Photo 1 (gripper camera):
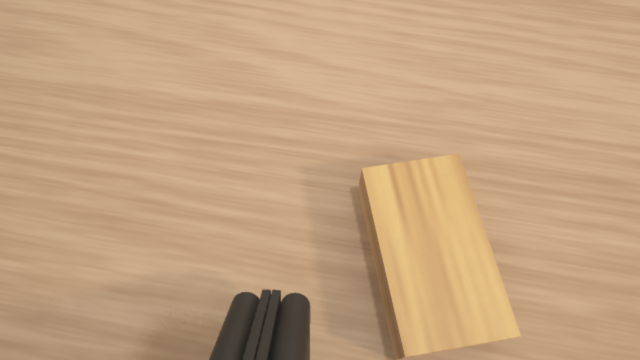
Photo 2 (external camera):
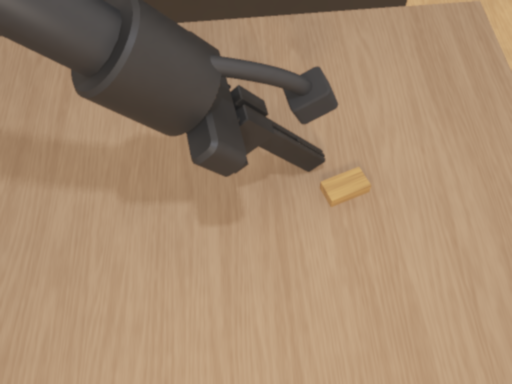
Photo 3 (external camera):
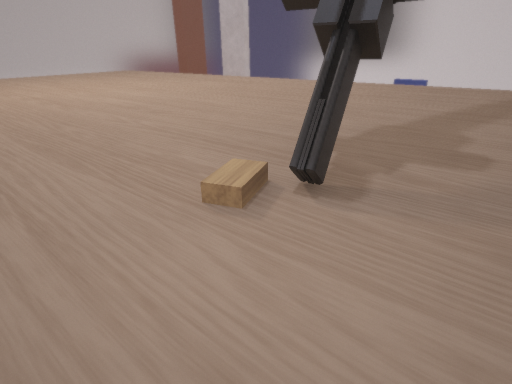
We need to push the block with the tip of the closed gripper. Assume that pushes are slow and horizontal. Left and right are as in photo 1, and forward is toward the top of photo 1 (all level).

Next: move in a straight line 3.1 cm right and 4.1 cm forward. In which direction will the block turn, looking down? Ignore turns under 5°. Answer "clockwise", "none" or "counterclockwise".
clockwise
